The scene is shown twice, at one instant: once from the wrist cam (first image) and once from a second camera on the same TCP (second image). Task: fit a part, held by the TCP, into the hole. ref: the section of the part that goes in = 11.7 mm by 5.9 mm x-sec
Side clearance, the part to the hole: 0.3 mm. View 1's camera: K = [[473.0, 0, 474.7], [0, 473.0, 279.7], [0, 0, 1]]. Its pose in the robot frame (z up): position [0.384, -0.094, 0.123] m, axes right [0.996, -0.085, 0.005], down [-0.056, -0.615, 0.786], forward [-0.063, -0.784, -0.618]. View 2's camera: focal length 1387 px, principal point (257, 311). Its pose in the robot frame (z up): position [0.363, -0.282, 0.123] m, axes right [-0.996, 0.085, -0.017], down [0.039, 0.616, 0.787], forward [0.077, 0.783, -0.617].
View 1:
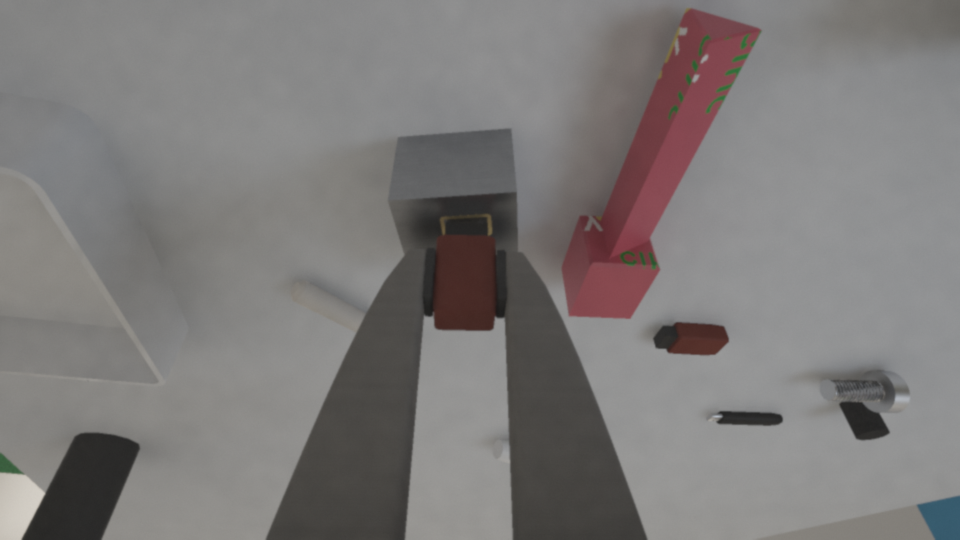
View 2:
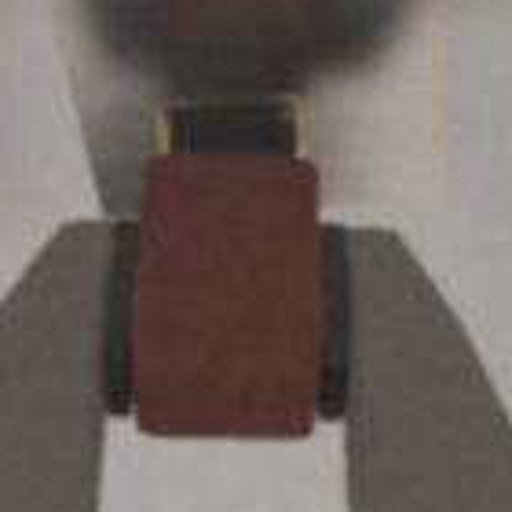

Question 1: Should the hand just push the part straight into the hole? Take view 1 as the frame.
Not yet. Roll the part 7 deg anticlockwise, as seen from its rear end. Then guide it straight in.

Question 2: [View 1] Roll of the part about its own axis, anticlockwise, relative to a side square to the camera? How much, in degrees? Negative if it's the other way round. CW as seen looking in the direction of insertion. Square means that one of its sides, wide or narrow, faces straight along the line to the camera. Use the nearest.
0
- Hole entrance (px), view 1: (466, 226)
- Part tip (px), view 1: (466, 229)
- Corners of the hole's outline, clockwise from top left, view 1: (443, 219), (487, 216), (488, 232), (446, 235)
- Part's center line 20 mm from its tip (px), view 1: (465, 286)
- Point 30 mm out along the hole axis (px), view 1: (465, 314)
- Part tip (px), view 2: (232, 140)
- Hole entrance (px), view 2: (232, 129)
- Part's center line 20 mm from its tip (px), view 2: (228, 307)
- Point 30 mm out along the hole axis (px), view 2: (222, 389)
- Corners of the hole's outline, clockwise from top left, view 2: (164, 108), (294, 101), (298, 150), (173, 156)
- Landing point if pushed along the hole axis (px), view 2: (232, 129)
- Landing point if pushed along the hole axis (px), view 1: (466, 226)
